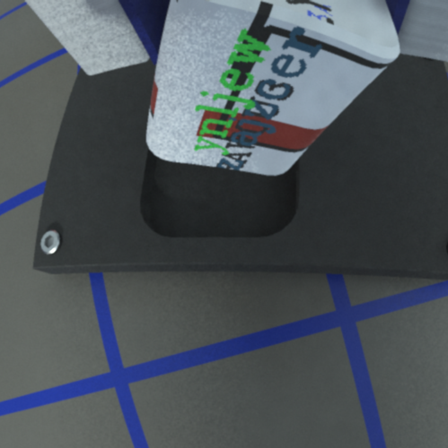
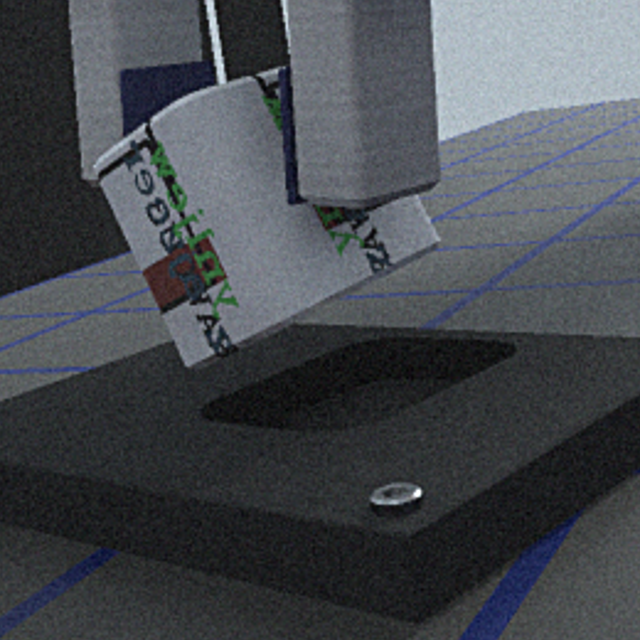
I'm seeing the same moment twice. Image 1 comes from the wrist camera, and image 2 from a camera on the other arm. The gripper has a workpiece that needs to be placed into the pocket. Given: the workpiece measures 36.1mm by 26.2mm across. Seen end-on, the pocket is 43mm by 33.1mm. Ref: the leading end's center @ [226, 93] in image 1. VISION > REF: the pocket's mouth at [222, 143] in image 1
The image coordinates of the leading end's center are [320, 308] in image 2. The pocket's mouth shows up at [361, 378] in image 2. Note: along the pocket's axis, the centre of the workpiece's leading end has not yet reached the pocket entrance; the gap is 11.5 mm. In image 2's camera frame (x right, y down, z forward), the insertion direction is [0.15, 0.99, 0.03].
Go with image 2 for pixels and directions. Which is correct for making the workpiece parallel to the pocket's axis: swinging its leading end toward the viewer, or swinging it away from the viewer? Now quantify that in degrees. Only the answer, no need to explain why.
10 degrees away
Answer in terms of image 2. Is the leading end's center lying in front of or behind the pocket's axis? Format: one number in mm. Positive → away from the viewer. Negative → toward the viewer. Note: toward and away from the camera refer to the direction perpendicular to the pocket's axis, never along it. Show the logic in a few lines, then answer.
Image 2: leading end at [320, 308], pocket at [361, 378]
Image 1: leading end at [226, 93], pocket at [222, 143]
Let g be the gap along the axis, d the offset away from image 2's camera, and s the offset to the right in image 2
s ≈ -4.3 mm
In image 2 it looks 10.5 mm out along the axis: 0.97 g + 0.25 d = 10.5
In image 1 it looks 9.7 mm out along the axis: 0.52 g - 0.74 d - 0.43 s = 9.7
Solving: g = 11.5 mm, d = -2.5 mm
Final answer: -2.5
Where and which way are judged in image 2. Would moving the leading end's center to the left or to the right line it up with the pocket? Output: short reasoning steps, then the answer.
Leading end at [320, 308], pocket at [361, 378]
Gap along the axis ≈ 11.5 mm
Pushed straight in, it lands at [332, 387]
Its miss has a component of 30.2 px to the left
Scale that way ≈ 6.98 px/mm
Offset = 30.2 / 6.98 = 4.3 mm
Final answer: Right
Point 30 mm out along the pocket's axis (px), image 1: [204, 43]
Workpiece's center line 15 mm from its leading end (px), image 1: [252, 37]
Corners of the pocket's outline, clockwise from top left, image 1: [164, 75], [300, 73], [298, 238], [135, 238]
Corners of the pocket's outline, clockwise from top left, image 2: [174, 416], [371, 334], [539, 342], [348, 437]
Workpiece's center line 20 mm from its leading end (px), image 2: [258, 182]
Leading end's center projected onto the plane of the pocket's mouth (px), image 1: [230, 125]
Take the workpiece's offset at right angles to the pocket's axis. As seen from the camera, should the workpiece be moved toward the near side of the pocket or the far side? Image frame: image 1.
near
